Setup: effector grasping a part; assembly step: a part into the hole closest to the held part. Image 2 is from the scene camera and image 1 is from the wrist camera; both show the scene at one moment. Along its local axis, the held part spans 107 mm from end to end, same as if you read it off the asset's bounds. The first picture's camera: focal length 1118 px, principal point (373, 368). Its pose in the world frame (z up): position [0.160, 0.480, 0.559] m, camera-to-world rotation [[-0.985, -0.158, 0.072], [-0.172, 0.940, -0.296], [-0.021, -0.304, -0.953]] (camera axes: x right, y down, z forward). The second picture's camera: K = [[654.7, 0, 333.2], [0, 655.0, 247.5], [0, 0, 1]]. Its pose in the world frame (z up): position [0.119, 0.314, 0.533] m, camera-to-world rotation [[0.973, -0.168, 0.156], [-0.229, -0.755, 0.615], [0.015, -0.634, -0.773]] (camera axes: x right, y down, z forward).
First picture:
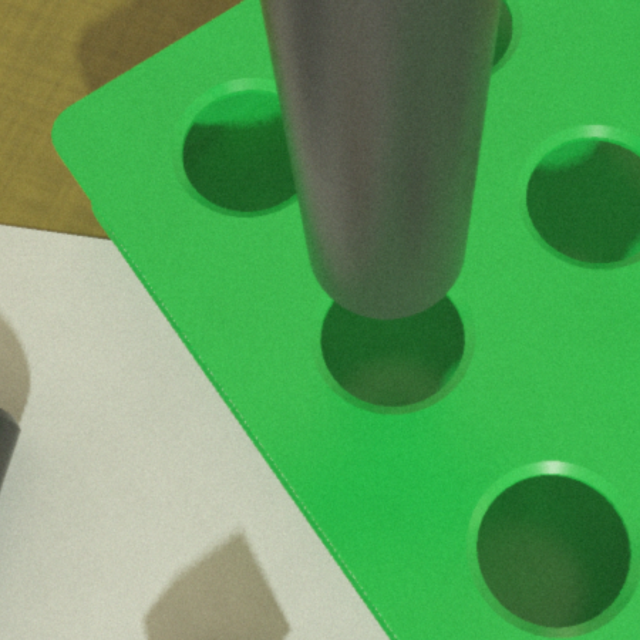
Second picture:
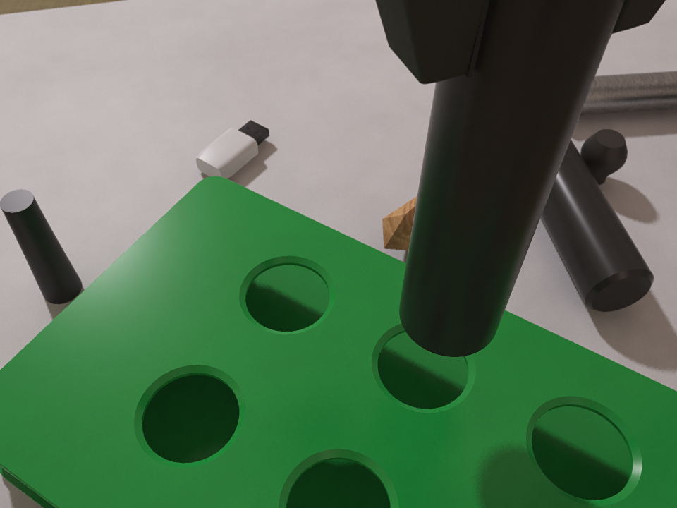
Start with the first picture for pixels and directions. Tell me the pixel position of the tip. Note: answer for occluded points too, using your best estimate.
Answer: (386, 249)
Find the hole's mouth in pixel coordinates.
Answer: (392, 334)
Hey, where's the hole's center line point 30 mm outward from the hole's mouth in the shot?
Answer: (391, 277)
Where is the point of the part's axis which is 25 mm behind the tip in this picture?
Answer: (385, 182)
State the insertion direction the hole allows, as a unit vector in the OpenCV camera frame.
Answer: [0.02, 0.30, 0.95]
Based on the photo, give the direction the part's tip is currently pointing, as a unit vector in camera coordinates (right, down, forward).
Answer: [0.02, 0.30, 0.95]
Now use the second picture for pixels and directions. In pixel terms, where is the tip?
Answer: (447, 317)
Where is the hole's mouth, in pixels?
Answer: (423, 364)
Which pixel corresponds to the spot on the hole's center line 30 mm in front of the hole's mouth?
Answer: (436, 311)
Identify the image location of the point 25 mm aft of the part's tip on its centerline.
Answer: (462, 261)
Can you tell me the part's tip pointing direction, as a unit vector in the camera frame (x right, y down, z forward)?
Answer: [-0.01, 0.63, 0.77]
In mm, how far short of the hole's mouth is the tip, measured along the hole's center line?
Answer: 32.4 mm
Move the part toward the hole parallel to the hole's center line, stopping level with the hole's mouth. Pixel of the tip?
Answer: (432, 374)
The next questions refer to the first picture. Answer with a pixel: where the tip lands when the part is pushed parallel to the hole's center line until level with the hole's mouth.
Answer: (388, 315)
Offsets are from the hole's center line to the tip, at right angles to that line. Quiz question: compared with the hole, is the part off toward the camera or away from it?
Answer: Away from it
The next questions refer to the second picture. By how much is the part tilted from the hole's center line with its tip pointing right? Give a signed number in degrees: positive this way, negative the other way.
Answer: 0.0
